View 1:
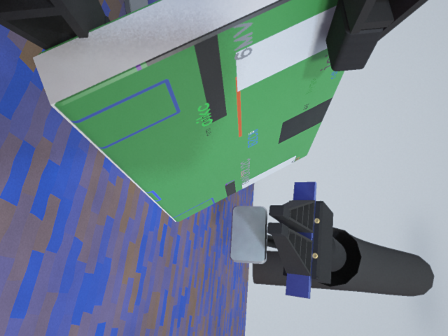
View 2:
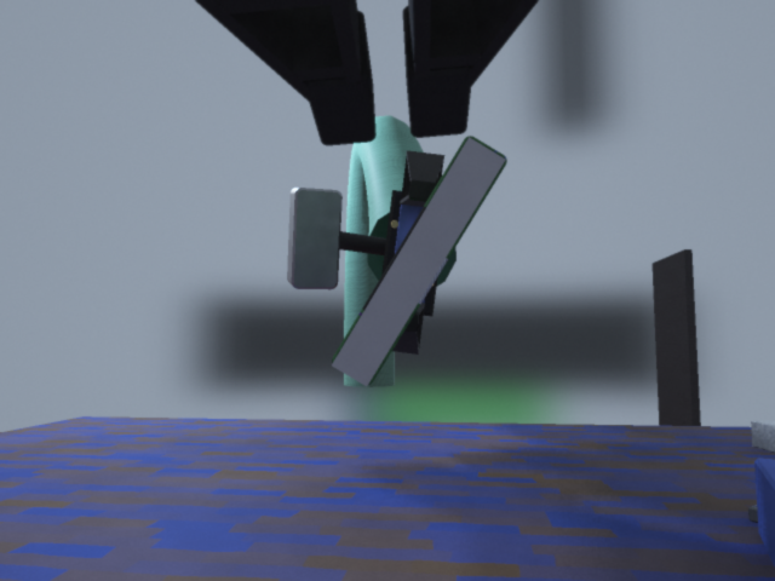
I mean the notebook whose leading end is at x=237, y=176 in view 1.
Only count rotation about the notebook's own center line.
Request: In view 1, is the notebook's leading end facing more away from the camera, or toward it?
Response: Away
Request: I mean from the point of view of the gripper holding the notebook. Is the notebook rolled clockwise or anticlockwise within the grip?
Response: Anticlockwise
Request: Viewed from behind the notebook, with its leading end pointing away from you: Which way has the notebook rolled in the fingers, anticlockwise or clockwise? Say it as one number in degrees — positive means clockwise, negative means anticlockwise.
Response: -24
